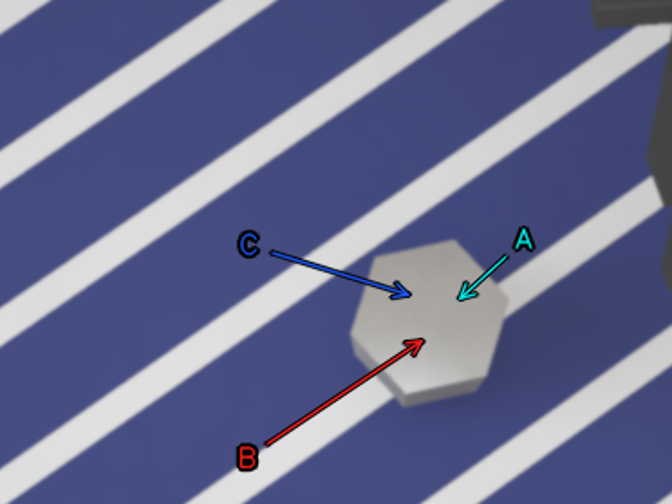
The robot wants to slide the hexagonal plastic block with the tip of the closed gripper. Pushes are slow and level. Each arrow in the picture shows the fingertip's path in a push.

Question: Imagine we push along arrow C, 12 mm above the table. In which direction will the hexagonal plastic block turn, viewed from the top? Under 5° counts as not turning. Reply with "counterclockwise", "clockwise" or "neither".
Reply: clockwise
